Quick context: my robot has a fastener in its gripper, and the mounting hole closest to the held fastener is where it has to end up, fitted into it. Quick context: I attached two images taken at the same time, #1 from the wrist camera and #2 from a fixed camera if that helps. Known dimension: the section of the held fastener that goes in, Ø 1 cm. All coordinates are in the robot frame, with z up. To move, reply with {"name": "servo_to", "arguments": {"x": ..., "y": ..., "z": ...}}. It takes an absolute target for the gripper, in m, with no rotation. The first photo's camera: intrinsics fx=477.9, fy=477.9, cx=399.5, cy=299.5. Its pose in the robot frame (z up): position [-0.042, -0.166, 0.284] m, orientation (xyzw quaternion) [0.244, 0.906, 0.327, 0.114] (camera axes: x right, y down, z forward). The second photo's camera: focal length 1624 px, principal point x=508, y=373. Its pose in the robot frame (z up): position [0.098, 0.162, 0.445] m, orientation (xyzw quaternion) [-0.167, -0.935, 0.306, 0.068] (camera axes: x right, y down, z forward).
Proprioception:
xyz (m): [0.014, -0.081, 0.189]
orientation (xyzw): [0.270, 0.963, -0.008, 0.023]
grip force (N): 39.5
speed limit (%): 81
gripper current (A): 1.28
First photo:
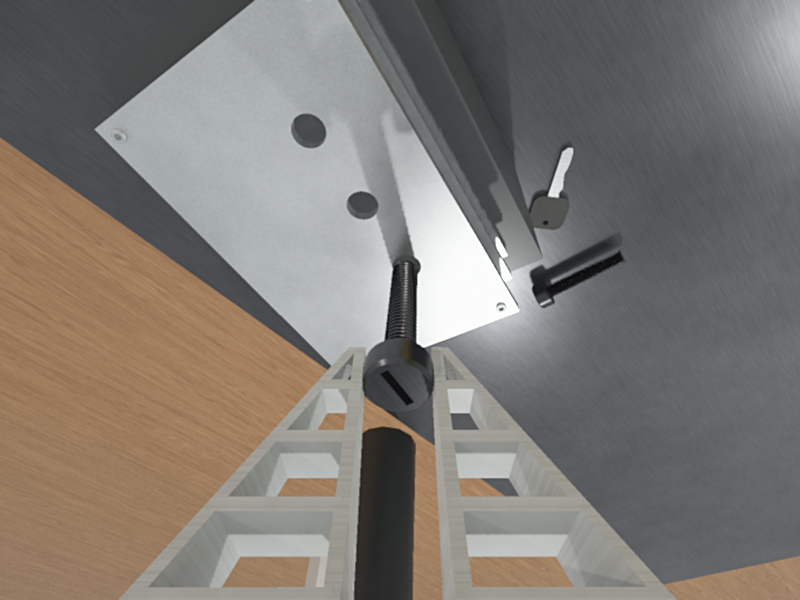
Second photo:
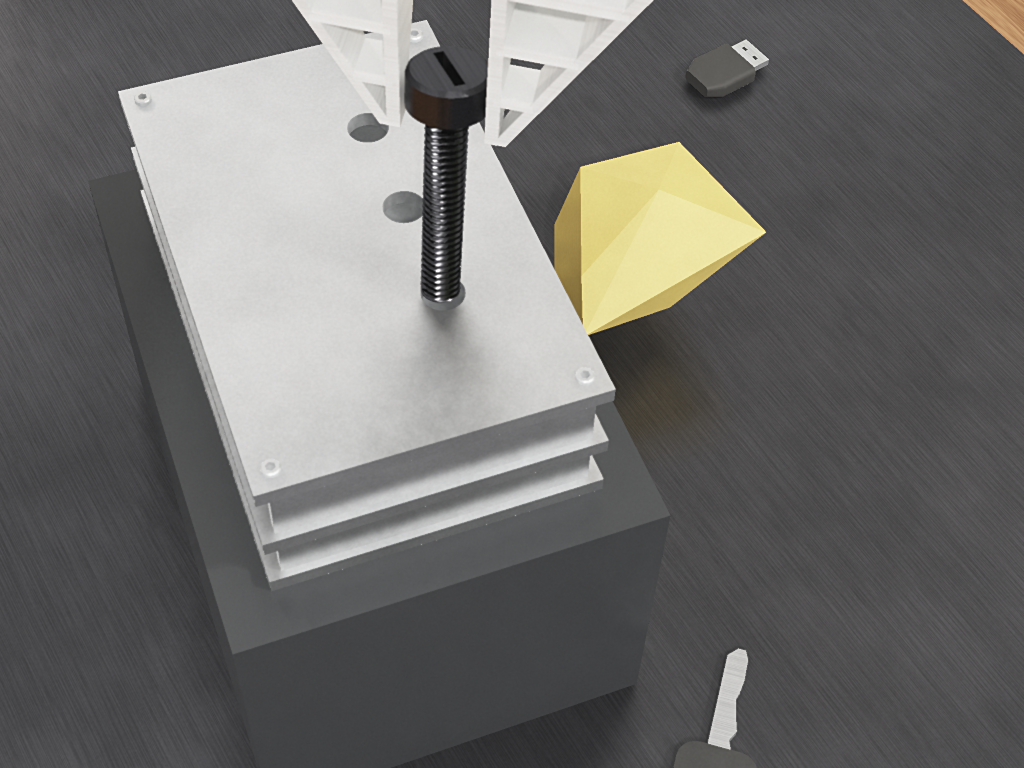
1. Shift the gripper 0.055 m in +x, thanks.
{"name": "servo_to", "arguments": {"x": 0.069, "y": -0.081, "z": 0.189}}

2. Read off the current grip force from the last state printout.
39.5 N
